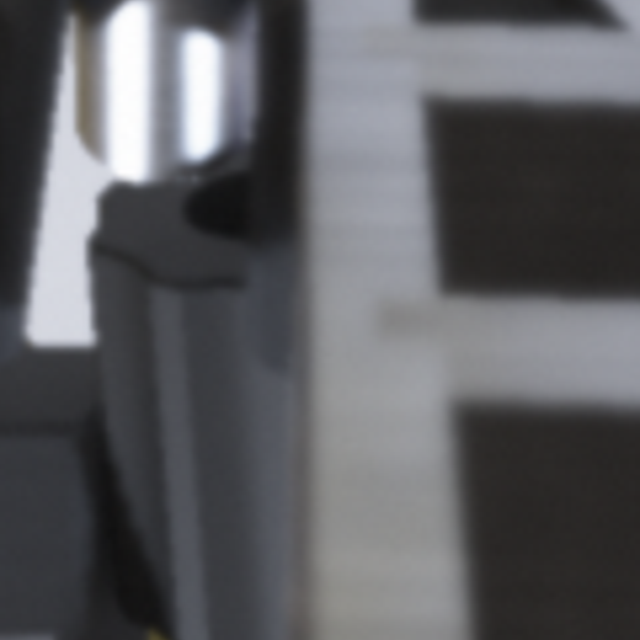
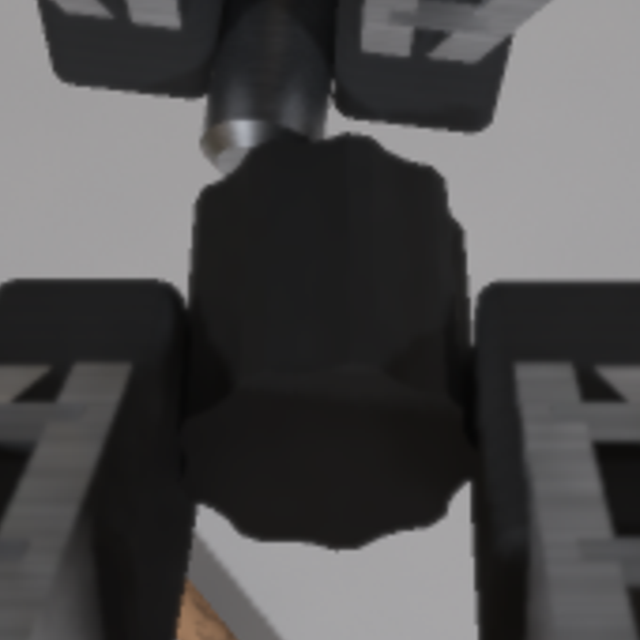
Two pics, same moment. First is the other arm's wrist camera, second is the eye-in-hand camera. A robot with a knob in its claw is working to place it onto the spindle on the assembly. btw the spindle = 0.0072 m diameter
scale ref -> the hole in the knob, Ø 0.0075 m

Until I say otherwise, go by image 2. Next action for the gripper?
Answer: Swing the knob's rear end 5 degrees left and 19 degrees away from the camera, pivoting on its leading end. Shift the knob 4.5 mm left. Then slide it straight on.
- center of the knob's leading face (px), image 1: [270, 202]
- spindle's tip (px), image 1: [163, 140]
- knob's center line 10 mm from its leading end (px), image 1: [286, 423]
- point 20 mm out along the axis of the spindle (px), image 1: [160, 482]
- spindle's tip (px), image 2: [258, 168]
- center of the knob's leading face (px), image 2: [327, 230]
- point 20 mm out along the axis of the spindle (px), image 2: [208, 495]
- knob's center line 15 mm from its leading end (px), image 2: [328, 435]
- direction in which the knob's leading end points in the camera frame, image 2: [-0.04, -0.73, 0.68]
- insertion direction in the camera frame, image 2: [0.09, -0.90, 0.42]
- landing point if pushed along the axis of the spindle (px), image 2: [334, 179]
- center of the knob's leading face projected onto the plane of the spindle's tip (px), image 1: [273, 140]
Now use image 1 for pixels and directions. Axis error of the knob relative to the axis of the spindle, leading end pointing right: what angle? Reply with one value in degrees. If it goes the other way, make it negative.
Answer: -5
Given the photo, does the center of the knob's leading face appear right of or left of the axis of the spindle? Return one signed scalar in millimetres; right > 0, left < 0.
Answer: 4.5
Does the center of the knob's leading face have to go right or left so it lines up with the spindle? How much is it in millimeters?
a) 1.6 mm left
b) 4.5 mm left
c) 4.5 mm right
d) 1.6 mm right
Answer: b
